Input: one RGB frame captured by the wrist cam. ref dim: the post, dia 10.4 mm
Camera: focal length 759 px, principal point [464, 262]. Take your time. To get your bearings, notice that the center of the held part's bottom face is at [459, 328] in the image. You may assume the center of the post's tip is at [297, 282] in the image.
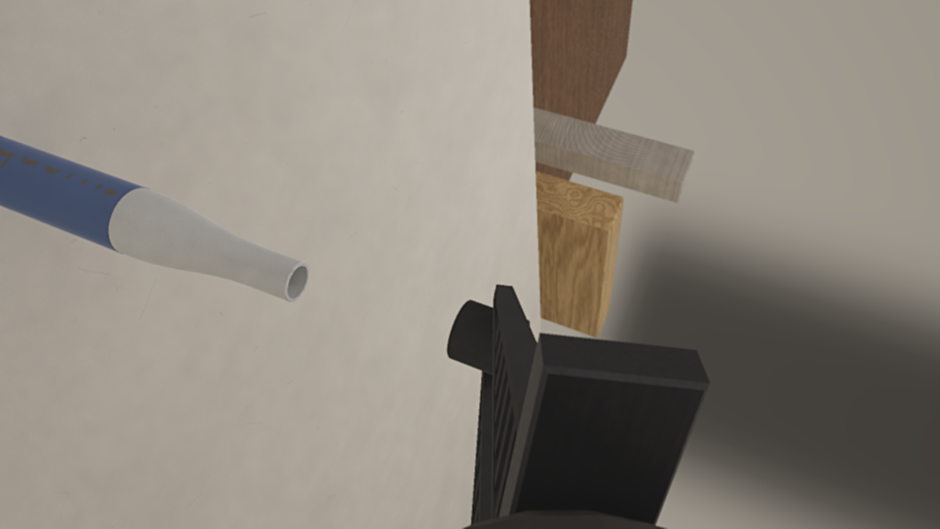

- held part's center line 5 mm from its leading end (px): [478, 335]
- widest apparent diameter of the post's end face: 43 px
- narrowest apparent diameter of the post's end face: 20 px
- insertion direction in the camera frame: [-0.91, -0.31, 0.29]
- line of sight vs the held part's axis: 75°
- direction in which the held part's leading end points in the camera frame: [-0.91, -0.31, 0.29]
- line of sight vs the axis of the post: 62°
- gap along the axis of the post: 39.3 mm
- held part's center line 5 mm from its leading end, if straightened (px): [478, 335]
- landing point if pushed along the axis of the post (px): [323, 278]
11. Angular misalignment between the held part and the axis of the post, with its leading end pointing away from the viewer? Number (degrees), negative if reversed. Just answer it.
0
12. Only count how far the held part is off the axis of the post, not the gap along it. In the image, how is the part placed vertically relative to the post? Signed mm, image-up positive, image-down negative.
+3.2 mm
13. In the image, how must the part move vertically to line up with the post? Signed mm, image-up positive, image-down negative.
-3.2 mm
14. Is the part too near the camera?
No
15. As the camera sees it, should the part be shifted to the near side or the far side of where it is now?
the near side
